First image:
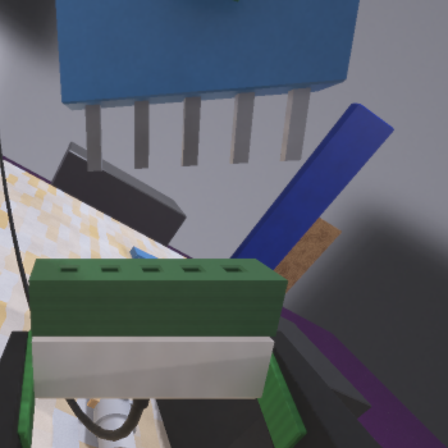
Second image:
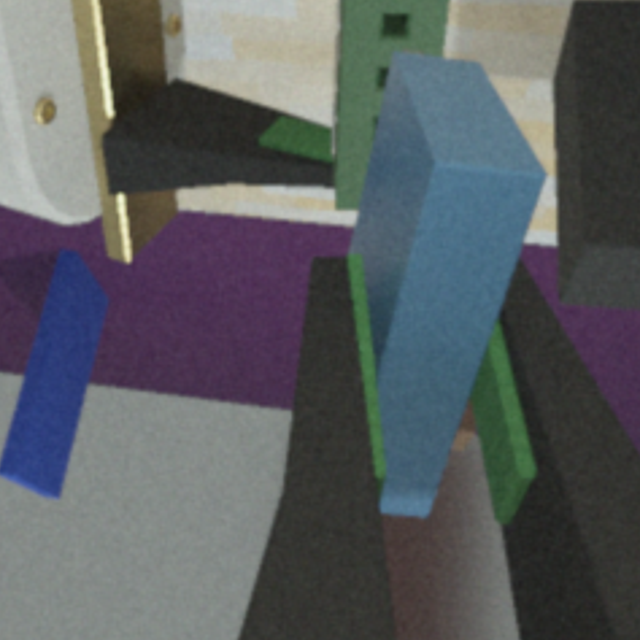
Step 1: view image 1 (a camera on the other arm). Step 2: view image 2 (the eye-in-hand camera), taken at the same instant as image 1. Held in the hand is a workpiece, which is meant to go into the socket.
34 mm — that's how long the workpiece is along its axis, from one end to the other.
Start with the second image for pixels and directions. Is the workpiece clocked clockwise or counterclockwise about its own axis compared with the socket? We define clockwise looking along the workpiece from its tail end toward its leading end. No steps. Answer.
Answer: Clockwise

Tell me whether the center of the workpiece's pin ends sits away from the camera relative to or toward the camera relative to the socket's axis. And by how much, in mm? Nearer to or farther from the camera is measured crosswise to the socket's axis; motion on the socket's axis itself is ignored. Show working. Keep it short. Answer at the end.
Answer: The second image: leading end at [383, 177], socket at [390, 79]
The first image: leading end at [189, 165], socket at [151, 268]
Let g be the gap along the axis, d the offset away from the second image's camera, and s the offset to the right in the second image
s ≈ -3.1 mm
In the second image it looks 11.9 mm out along the axis: 0.45 g + 0.89 d + 0.03 s = 11.9
In the first image it looks 17.6 mm out along the axis: 0.95 g + 0.12 d + 0.27 s = 17.6
Solving: g = 18.9 mm, d = 3.9 mm
=> Away, 3.9 mm

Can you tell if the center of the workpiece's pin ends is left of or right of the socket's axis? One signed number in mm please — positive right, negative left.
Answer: -3.1

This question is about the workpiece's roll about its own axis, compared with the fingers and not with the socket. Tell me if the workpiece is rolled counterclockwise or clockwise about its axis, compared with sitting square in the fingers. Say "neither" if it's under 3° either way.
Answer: Clockwise

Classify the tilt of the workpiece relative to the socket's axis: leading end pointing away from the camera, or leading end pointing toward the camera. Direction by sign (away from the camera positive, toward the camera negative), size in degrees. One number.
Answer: 2

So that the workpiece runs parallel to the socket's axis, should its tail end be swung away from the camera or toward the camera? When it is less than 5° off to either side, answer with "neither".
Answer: neither
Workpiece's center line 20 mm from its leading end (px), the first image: [195, 25]
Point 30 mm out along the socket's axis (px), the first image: [165, 92]
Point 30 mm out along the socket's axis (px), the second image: [412, 197]
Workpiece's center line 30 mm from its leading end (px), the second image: [423, 334]
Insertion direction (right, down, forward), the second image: [0.06, -0.55, 0.84]
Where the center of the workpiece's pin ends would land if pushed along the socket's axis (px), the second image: [373, 107]
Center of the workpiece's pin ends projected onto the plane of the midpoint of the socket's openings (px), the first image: [177, 271]
